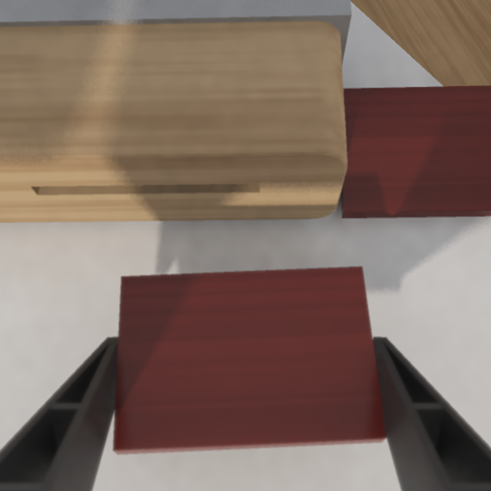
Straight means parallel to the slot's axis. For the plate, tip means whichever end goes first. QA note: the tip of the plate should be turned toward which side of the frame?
Right
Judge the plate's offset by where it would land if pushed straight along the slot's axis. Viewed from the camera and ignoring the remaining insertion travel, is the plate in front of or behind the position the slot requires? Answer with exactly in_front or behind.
in_front
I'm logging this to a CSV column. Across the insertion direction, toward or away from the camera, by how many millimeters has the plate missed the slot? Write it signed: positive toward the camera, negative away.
4
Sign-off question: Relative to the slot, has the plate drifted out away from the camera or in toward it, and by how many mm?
In toward the camera, 4 mm
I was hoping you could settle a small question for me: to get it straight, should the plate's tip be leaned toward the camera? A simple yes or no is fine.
Yes
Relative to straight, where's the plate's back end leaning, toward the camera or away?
It's leaning toward the camera.
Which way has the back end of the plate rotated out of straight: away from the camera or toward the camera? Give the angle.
Toward the camera, 8°
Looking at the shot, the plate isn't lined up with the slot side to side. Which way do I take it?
Left
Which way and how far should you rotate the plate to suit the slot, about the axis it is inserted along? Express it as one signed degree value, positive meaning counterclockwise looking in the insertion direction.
+2°
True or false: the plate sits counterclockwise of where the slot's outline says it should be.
False.
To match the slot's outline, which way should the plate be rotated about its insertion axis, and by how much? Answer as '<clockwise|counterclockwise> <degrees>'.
counterclockwise 2
